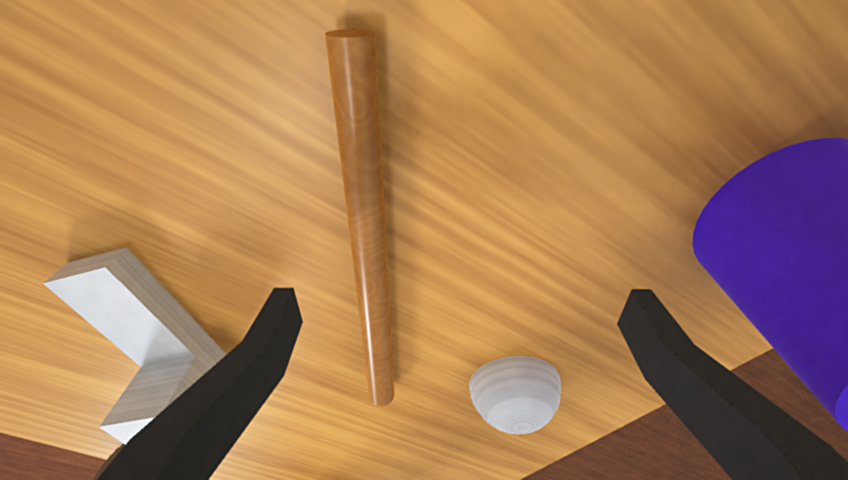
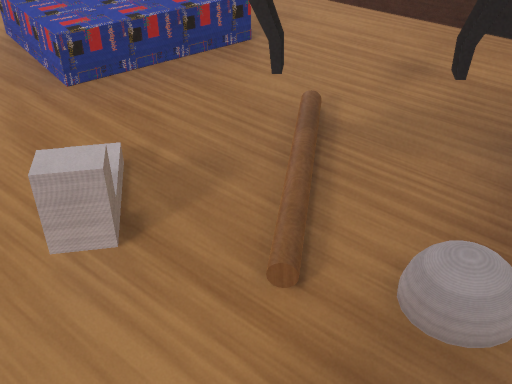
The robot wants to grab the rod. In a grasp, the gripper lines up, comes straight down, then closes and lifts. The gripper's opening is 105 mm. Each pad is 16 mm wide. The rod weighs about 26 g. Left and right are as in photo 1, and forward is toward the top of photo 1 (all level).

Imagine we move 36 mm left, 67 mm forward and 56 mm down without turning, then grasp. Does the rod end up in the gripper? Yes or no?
Yes
